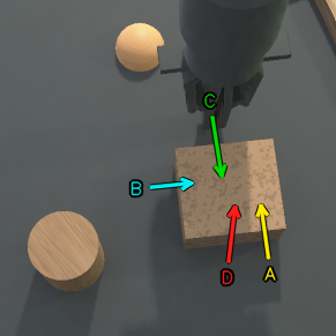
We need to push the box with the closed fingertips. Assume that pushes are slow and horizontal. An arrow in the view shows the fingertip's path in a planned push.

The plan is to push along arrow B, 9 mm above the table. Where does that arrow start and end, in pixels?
From [151, 187] to [191, 183]

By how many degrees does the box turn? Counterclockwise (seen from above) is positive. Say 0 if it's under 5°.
-6
